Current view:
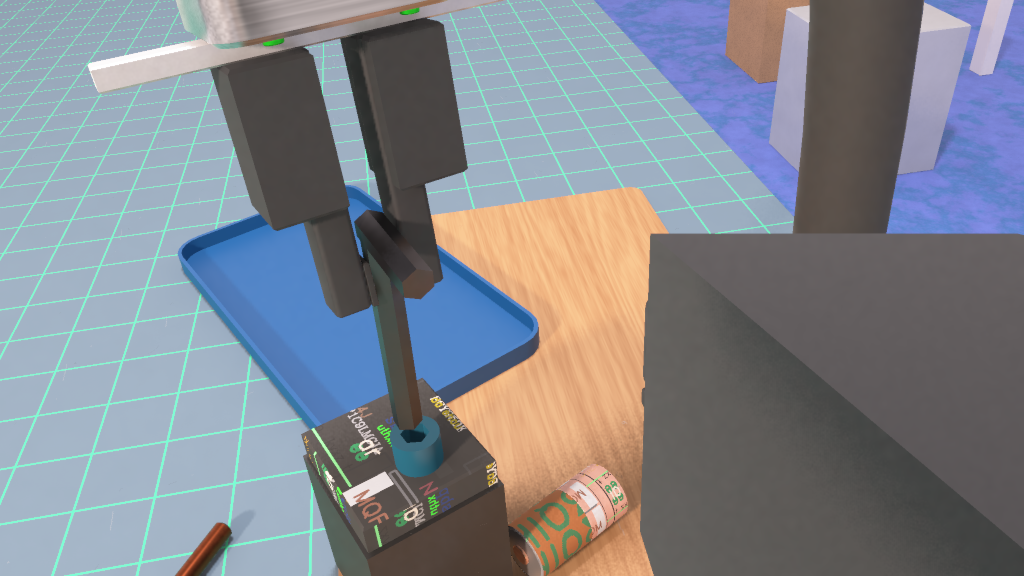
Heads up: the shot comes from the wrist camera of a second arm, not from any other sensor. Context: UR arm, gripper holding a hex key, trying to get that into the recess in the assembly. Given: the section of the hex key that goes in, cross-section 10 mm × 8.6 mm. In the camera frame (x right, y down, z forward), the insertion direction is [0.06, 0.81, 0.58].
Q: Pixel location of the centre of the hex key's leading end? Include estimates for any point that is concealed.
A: (408, 421)

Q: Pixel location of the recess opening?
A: (414, 433)

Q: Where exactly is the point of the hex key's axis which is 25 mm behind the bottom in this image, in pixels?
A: (399, 368)

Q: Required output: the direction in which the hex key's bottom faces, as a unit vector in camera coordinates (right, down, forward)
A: [0.03, 0.77, 0.63]

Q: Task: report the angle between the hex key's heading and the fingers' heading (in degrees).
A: 12.5

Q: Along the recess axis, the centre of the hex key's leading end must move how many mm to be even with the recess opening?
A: 9.6 mm

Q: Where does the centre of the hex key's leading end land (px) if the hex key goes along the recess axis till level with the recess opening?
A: (412, 440)

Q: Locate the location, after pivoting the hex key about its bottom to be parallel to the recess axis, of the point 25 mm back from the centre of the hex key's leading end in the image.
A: (397, 365)

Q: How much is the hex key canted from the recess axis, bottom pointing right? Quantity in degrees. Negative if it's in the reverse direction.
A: -0.8

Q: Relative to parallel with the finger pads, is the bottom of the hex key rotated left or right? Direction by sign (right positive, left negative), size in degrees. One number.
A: 0.6

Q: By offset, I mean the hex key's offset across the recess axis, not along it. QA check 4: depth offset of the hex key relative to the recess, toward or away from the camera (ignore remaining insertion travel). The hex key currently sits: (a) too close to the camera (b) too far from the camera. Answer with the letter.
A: a

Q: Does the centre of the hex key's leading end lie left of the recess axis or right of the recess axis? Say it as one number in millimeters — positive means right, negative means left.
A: -1.4

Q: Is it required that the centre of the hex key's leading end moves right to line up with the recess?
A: yes

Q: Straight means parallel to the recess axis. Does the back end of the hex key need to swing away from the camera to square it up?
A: Yes

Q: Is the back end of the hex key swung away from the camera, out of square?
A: No

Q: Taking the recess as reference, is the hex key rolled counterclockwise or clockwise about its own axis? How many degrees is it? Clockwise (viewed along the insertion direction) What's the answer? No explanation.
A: 3.1° clockwise

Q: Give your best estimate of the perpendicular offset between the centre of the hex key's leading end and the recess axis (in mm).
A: 3.7
